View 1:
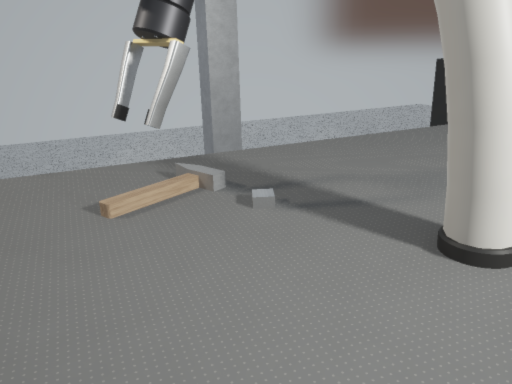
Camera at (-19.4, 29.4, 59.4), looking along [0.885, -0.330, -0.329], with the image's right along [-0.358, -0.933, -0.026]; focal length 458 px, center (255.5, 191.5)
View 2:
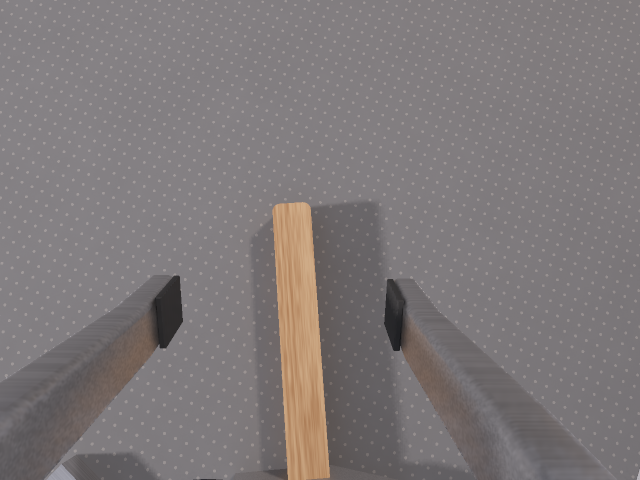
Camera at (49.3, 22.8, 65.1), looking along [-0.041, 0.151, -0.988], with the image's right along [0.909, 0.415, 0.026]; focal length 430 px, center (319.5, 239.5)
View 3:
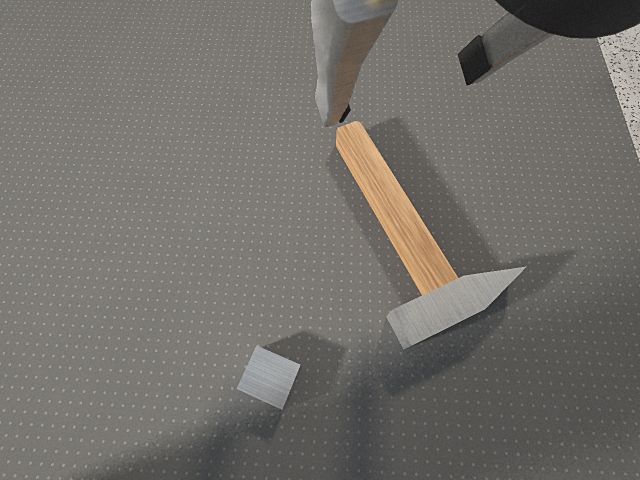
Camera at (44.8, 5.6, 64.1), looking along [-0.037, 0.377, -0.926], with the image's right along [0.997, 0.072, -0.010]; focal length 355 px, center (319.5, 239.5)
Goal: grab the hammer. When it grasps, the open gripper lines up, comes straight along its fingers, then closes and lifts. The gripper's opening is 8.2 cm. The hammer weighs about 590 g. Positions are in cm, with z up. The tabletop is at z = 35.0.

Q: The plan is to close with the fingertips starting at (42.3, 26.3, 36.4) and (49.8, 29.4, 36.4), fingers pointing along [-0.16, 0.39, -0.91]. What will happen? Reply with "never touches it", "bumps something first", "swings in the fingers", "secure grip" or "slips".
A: swings in the fingers
